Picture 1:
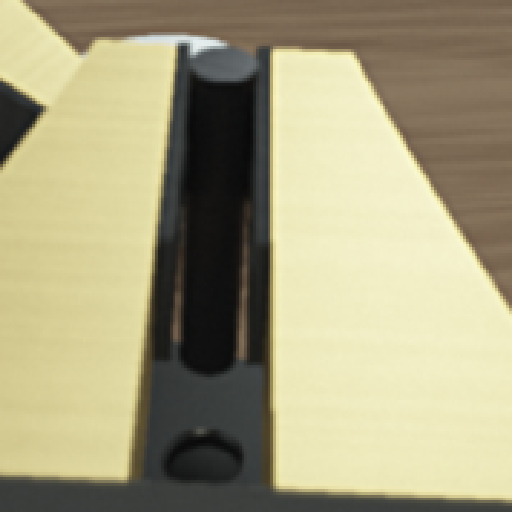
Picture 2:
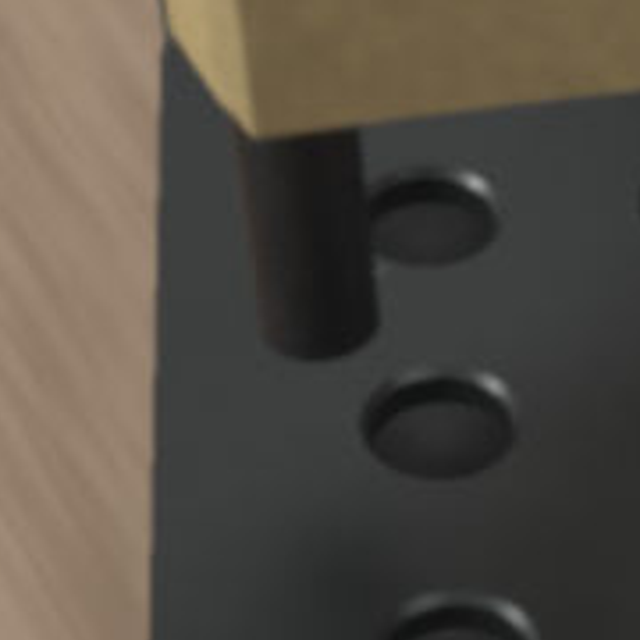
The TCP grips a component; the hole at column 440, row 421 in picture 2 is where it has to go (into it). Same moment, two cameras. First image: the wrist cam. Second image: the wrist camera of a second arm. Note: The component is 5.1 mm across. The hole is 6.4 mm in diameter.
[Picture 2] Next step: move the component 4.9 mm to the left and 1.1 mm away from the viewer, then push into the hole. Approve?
Not yet. That move goes the wrong way. Tilt the component's upper end 4.5° toward the viewer, pivoting on its bottom. Shift the component 4.9 mm to the right and 1.1 mm away from the viewer. Then guide it straight in.
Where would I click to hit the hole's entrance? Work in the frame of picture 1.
[202, 458]
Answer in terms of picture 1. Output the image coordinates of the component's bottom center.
[208, 355]
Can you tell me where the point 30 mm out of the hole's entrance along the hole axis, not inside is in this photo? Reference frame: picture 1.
[182, 177]
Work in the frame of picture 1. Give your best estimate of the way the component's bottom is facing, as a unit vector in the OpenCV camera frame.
[-0.05, 0.83, 0.55]
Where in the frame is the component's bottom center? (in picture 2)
[319, 323]
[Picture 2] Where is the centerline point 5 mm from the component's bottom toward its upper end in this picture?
[307, 227]
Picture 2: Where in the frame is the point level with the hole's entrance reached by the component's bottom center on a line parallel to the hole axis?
[330, 445]
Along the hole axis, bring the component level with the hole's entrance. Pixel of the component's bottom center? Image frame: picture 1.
[212, 416]
